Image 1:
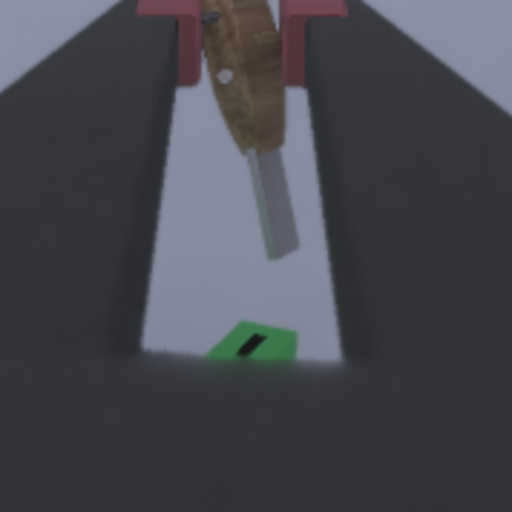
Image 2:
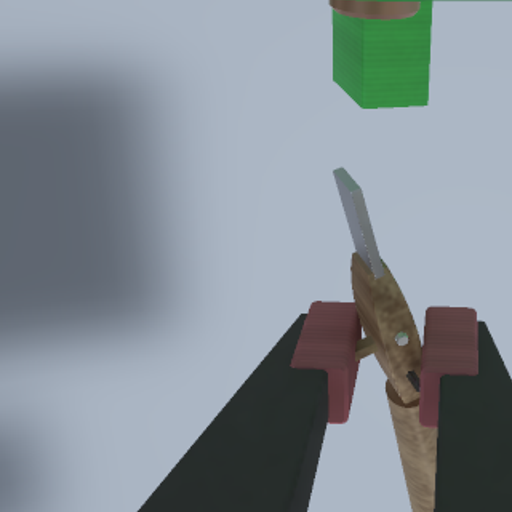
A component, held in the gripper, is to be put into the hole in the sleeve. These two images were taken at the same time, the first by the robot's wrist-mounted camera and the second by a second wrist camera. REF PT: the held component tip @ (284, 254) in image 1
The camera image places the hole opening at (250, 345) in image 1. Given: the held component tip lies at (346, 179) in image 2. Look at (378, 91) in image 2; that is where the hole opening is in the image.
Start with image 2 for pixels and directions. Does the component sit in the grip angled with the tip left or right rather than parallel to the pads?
left

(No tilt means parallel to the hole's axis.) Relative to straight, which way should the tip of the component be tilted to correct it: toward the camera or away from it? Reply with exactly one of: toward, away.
away

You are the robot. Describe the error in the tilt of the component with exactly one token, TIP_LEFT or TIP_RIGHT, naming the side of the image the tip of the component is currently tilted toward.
TIP_LEFT

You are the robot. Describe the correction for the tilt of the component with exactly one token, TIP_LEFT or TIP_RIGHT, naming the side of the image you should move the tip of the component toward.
TIP_RIGHT

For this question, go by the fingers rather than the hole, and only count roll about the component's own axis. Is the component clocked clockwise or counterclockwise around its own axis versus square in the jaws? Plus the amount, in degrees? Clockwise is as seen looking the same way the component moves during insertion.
28° clockwise

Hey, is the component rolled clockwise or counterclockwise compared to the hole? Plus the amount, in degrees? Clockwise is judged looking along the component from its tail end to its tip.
4° clockwise
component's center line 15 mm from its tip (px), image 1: (257, 122)
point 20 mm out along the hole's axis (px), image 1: (253, 175)
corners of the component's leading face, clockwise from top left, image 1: (267, 261), (290, 249), (300, 248), (277, 260)
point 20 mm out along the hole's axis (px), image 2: (376, 262)
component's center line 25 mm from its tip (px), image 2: (392, 339)
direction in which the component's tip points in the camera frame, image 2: [-0.15, -0.74, -0.66]
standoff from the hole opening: 1.04 cm
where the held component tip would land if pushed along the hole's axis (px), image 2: (346, 86)
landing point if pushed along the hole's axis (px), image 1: (282, 341)

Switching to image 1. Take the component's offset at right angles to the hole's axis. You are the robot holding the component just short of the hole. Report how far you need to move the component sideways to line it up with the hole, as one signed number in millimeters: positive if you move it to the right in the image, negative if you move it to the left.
-3.6 mm

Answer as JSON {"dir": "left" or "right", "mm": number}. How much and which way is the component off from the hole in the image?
{"dir": "right", "mm": 3.6}
